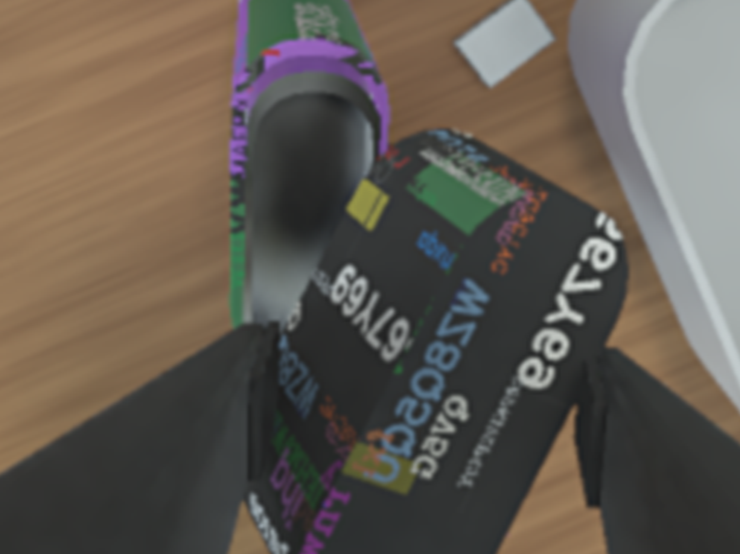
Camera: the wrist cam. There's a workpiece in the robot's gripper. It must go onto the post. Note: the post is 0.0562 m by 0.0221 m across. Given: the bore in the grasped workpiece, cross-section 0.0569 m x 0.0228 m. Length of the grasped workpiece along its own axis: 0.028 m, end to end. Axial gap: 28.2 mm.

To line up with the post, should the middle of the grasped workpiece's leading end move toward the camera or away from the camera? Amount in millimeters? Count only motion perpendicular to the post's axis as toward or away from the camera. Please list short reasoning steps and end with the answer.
Leading end at (376, 325), post at (311, 236)
Gap along the axis ≈ 28.2 mm
Pushed straight on, it lands at (358, 246)
Its miss has a component of 19.3 px away from the camera
Scale that way ≈ 5.65 px/mm
Offset = 19.3 / 5.65 = 3.4 mm
Answer: toward, 3.4 mm
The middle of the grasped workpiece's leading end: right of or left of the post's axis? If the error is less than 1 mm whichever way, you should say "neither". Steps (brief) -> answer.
Leading end at (376, 325), post at (311, 236)
Gap along the axis ≈ 28.2 mm
Pushed straight on, it lands at (358, 246)
Its miss has a component of 44.8 px right
Scale that way ≈ 6.01 px/mm
Offset = 44.8 / 6.01 = 7.5 mm
Answer: right
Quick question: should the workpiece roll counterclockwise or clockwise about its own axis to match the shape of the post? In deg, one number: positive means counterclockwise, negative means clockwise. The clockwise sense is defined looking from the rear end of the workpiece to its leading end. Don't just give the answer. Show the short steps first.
Across its leading end, its midline runs from (275, 514) to (474, 138)
Matched to the post, that would run from (369, 516) to (382, 120)
So it's rolled about 29° clockwise
Answer: 29
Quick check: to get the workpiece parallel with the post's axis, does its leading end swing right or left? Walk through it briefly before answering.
Leading end at (376, 325)
20 mm back along its center line: (438, 392)
If it were straight, that would be at (392, 398)
The difference has a component of 47.5 px right
At about 7.91 px/mm, that's 47.5 / 7.91 = 6.0 mm
Its rear end leans asin(6.0 / 20) = 17° that way, so its leading end points left
Answer: right
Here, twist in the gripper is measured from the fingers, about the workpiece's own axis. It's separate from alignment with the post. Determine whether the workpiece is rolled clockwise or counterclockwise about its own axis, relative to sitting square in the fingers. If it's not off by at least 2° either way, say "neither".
clockwise
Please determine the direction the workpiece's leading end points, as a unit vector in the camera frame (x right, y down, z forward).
[-0.38, -0.17, 0.91]
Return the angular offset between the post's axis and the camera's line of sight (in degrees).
22°
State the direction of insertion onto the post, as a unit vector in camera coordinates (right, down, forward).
[-0.08, -0.18, 0.98]
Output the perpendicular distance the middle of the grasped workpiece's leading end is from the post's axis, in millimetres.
8.2 mm
